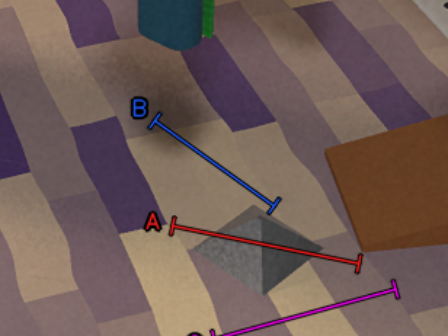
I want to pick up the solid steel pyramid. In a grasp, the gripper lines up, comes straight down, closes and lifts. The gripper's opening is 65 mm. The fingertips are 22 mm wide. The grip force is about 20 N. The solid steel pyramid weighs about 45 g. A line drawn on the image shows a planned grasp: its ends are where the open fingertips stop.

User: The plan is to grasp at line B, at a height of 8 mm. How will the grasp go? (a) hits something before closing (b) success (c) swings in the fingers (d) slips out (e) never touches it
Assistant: a
